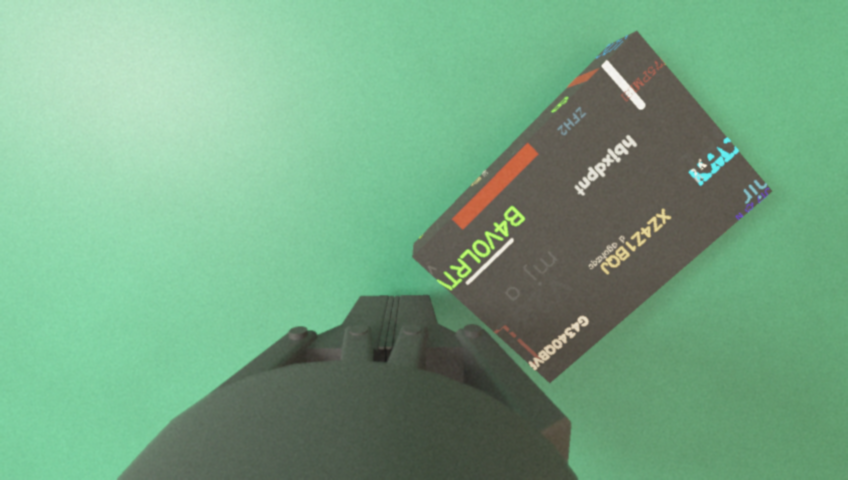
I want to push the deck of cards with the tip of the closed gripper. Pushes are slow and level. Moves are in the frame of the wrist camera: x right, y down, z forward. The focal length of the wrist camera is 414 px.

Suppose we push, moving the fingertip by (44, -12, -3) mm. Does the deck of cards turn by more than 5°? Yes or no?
Yes
